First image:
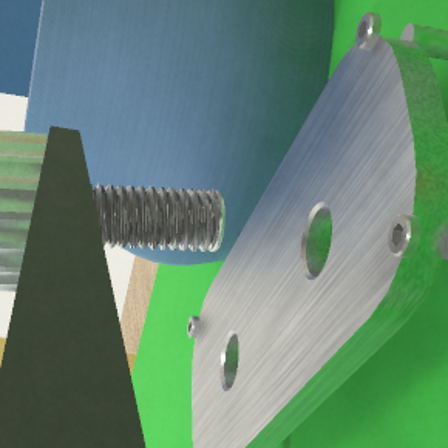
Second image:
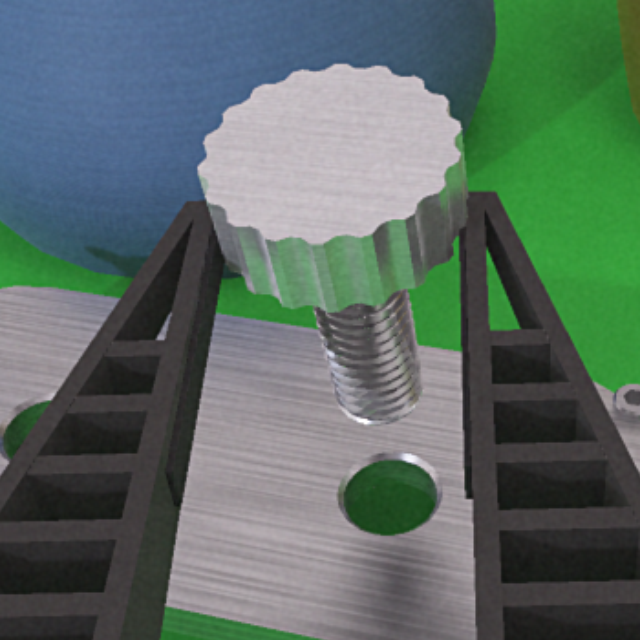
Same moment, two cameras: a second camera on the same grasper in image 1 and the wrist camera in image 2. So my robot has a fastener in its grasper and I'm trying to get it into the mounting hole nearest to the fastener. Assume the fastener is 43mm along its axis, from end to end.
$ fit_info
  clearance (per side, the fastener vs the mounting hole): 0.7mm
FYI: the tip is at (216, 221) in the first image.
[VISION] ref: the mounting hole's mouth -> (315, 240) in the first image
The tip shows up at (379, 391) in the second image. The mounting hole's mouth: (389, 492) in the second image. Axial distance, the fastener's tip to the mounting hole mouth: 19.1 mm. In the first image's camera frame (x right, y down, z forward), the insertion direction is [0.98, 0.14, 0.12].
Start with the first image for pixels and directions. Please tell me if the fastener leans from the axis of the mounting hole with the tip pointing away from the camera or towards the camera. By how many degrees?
Away, 2°
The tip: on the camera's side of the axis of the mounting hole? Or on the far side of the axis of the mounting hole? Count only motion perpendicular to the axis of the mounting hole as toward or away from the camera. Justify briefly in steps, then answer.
The first image: tip at (216, 221), mounting hole at (315, 240)
The second image: tip at (379, 391), mounting hole at (389, 492)
Let g be the gap along the axis, d the offset away from the first image's camera, and s the offset downward in the first image
s ≈ -0.9 mm
In the first image it looks 18.3 mm out along the axis: 0.93 g + 0.36 d = 18.3
In the second image it looks 0.1 mm across the axis (right is positive): -0.54 d - 0.84 s = 0.1
Solving: g = 19.2 mm, d = 1.2 mm
So: Far side
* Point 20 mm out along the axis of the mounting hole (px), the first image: (212, 225)
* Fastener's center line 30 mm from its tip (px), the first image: (56, 213)
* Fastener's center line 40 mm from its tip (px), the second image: (333, 169)
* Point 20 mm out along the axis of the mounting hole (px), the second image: (379, 396)
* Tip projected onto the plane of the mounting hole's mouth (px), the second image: (389, 483)
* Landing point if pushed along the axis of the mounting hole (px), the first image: (314, 235)
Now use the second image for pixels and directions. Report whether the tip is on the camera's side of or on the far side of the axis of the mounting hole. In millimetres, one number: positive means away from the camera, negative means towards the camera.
+1.6
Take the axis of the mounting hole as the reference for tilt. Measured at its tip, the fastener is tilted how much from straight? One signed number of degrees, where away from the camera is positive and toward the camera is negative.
+5°
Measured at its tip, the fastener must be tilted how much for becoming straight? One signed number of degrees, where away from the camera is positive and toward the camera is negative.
-5°
